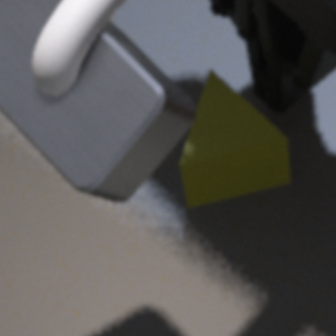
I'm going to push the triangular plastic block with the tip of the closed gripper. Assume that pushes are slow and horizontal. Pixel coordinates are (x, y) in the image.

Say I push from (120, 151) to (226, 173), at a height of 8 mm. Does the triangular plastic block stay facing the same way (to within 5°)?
No.
